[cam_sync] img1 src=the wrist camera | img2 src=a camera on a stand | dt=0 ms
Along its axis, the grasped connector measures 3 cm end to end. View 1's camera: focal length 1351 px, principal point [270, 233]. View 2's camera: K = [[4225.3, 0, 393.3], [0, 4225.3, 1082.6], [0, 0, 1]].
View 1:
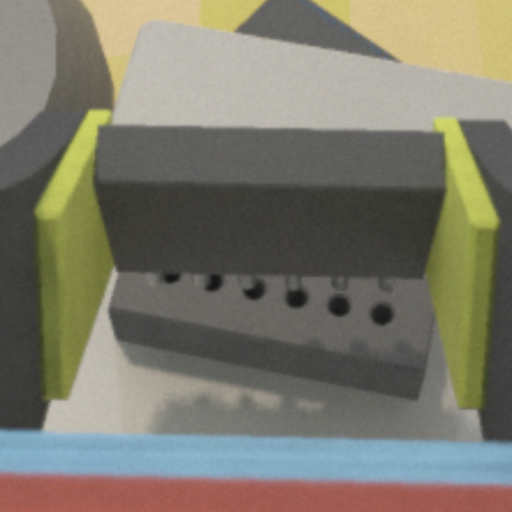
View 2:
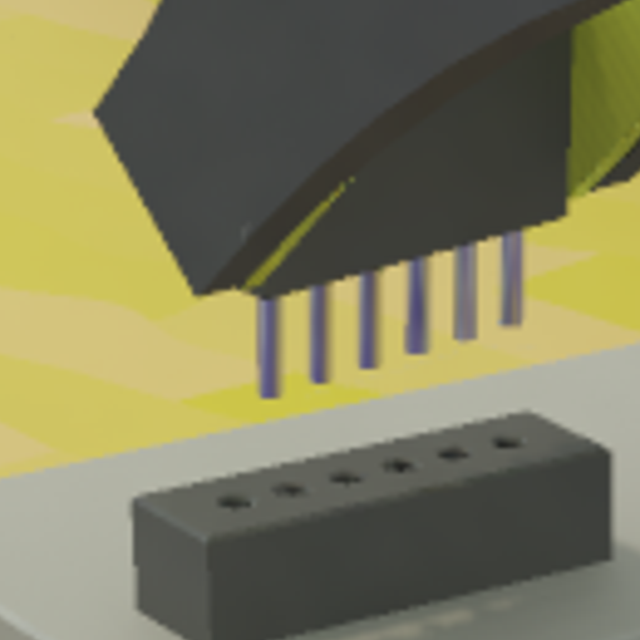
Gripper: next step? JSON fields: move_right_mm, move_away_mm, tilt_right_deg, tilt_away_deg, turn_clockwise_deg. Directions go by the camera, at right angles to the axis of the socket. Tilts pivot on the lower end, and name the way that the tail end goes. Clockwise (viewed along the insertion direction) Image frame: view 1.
{"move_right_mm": 0.6, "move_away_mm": 3.0, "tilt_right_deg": 0, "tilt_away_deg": 2, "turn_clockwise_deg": 11}
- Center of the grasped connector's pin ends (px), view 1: [270, 281]
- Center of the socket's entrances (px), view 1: [275, 293]
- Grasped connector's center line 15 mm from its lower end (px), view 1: [270, 224]
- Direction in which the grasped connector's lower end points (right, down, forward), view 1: [0.00, 0.41, 0.91]
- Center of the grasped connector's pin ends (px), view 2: [393, 358]
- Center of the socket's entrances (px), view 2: [374, 470]
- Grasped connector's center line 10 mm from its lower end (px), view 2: [394, 233]
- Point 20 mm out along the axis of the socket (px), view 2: [368, 224]
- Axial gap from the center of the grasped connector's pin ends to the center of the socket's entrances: 10.1 mm
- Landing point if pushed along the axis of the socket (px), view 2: [395, 481]
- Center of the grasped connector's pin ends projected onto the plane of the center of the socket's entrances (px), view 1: [270, 317]
